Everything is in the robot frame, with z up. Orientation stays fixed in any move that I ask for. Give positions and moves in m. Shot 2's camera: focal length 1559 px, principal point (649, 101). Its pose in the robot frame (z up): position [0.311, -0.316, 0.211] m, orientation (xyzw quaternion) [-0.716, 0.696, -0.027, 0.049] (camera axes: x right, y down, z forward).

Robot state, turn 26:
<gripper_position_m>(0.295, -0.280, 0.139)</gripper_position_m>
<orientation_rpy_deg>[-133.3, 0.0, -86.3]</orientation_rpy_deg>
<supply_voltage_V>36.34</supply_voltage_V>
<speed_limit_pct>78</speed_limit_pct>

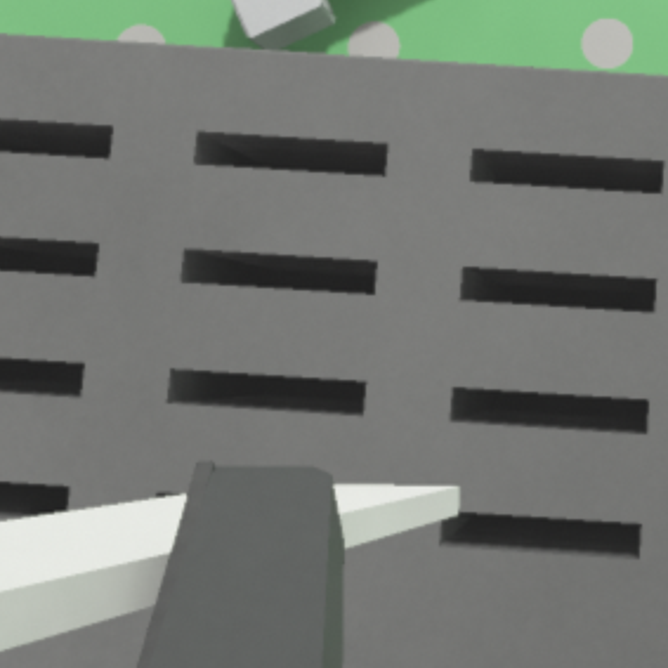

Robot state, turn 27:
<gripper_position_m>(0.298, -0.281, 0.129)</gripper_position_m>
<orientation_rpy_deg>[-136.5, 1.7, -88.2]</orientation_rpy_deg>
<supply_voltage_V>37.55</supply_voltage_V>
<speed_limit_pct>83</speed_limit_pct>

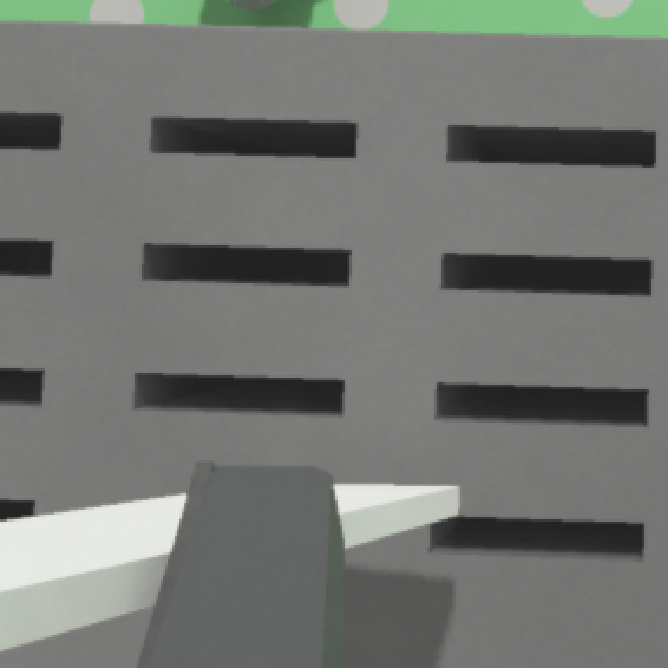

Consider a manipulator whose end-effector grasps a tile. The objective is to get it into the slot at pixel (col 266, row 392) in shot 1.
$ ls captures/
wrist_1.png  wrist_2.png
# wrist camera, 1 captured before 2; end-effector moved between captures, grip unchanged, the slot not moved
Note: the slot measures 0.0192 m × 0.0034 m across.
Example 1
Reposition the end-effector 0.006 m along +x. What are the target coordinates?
(0.304, -0.281, 0.129)
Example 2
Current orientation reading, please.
[-136.5, 1.7, -88.2]
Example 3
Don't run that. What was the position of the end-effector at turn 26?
(0.295, -0.280, 0.139)
